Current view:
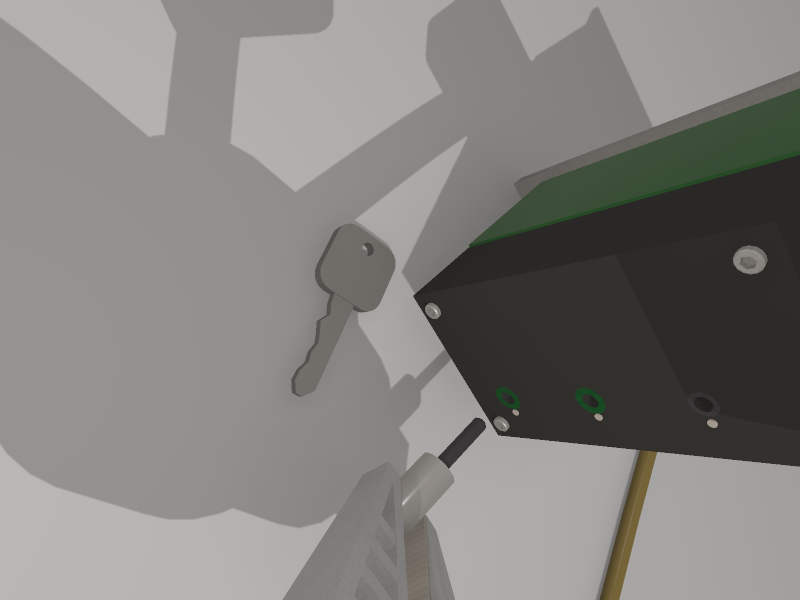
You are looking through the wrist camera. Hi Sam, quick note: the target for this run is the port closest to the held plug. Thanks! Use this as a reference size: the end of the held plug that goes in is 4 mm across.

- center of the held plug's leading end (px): (481, 421)
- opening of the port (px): (507, 398)
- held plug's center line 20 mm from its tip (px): (433, 473)
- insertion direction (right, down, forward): [0.65, -0.55, 0.53]
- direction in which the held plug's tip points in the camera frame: [0.68, -0.56, 0.48]
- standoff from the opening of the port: 12.2 mm
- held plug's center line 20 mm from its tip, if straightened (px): (436, 474)
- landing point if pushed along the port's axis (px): (506, 393)
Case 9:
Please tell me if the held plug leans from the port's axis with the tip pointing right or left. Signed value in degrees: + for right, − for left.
2
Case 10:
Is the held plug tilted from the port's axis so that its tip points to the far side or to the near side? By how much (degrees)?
near side, 3°
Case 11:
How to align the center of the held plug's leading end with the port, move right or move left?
right
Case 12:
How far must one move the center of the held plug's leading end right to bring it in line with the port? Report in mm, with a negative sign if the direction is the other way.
1.2
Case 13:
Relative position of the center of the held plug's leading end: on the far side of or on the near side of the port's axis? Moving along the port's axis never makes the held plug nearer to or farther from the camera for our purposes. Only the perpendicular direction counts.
near side
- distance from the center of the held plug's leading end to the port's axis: 2.0 mm
